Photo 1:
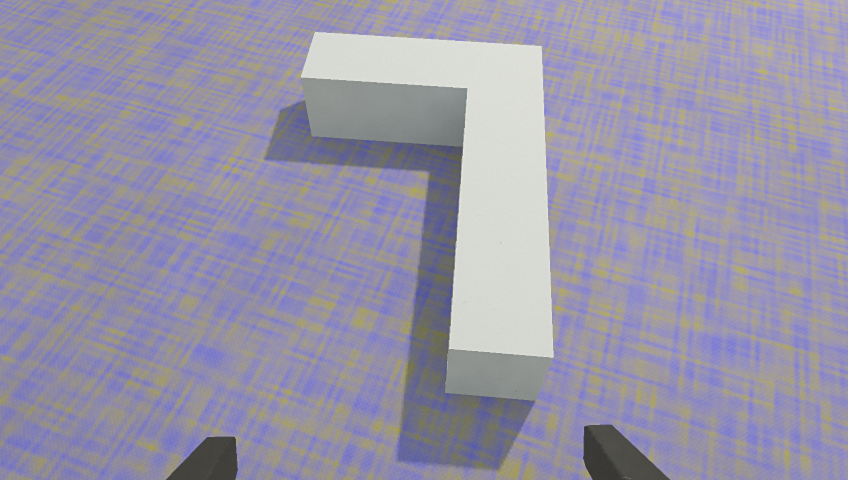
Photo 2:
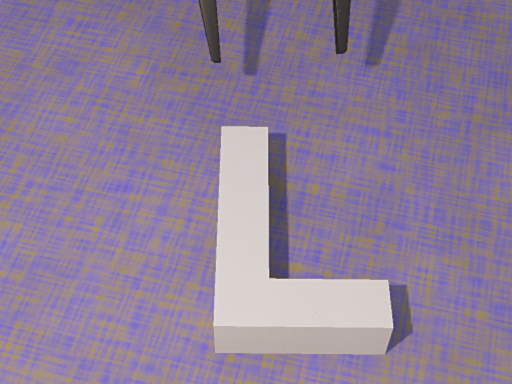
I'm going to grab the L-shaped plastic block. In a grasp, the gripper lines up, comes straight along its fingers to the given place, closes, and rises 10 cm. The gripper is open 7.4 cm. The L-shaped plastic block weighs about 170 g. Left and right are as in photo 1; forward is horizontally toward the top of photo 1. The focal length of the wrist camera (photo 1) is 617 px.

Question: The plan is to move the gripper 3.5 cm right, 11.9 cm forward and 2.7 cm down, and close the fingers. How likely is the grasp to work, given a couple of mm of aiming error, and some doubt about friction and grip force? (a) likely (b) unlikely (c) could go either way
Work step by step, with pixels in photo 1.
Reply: Open fingertips: (409, 143) and (612, 139)
Their height above the table: 2.9 cm
Way in: clear.
The fingers overlap it by 0.9 cm from their tips.
Width at the pads: 3.0 cm
Once gripped, the pads press on it about 5° from head-on.
Weight: about 170 g
Center of mass: (460, 160)
The pads can hold that.
Answer: a
